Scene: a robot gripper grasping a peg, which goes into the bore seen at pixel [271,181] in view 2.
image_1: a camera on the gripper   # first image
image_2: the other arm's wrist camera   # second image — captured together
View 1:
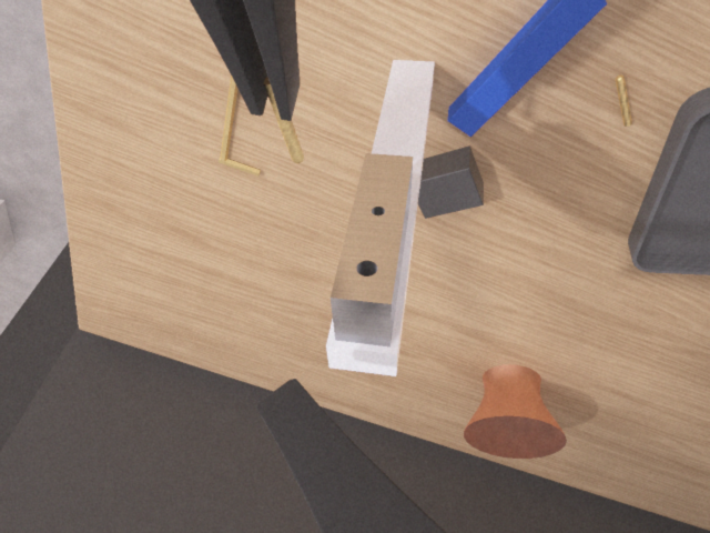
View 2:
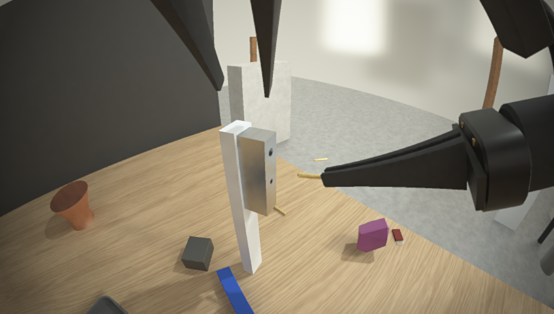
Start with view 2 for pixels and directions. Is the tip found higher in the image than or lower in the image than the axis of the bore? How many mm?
higher, 10.8 mm
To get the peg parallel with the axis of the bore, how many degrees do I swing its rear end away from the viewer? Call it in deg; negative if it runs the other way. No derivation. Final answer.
-3
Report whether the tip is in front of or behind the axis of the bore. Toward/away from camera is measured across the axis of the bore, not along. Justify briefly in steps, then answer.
View 2: tip at (297, 175), bore at (271, 181)
View 1: tip at (299, 161), bore at (378, 211)
Let g be the gap along the axis, d the offset away from view 2's camera, and s the offset downward in view 2
s ≈ -10.8 mm
In view 2 it looks 21.0 mm out along the axis: 0.93 g + 0.37 d + 0.01 s = 21.0
In view 1 it looks -27.2 mm across the axis (right is positive): -0.69 d + 0.72 s = -27.2
Solving: g = 11.5 mm, d = 28.2 mm
Final answer: behind
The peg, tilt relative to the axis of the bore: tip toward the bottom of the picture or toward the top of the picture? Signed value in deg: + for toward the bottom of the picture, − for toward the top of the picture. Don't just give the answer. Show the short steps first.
Tip at (297, 175)
20 mm back along its center line: (319, 177)
If it were straight, that would be at (318, 180)
The difference has a component of 3.7 px toward the top of the picture
At about 1.14 px/mm, that's 3.7 / 1.14 = 3.2 mm
Its rear end leans asin(3.2 / 20) = 9° that way, so its tip points toward the bottom of the picture
Final answer: 9
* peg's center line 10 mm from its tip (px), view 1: (291, 139)
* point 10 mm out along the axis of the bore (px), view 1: (378, 188)
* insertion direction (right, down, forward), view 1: [0.04, 0.66, 0.75]
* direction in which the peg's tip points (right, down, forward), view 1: [0.19, 0.59, 0.79]
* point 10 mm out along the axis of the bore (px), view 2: (282, 184)
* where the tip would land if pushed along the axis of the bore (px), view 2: (285, 172)
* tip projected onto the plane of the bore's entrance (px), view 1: (303, 187)
